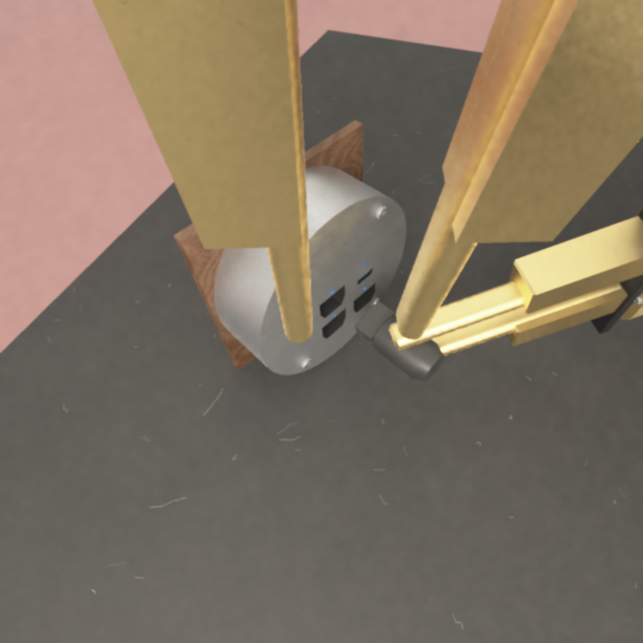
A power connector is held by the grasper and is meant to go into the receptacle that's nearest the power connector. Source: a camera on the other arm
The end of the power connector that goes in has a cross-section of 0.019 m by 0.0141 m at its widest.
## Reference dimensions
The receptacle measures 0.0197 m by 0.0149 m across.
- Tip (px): (367, 318)
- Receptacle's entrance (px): (332, 303)
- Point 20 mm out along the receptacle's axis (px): (359, 323)
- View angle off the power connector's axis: 68 degrees
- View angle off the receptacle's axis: 63 degrees
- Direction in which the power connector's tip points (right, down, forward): [-0.70, -0.56, 0.44]
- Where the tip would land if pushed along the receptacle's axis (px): (340, 298)

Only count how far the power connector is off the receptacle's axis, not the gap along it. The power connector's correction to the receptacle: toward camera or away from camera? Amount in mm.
Toward camera, 4.2 mm.

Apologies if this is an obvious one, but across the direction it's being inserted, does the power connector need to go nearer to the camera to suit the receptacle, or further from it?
nearer

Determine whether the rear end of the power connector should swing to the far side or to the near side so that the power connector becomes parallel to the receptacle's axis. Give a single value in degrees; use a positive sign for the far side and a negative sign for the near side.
0

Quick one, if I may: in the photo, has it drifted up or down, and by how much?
Up, 4.8 mm

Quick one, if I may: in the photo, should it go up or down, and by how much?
Down, 4.8 mm

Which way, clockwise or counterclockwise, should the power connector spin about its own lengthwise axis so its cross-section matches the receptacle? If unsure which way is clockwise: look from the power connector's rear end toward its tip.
Clockwise

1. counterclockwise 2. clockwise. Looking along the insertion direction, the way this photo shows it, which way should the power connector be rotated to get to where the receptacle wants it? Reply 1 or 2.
2
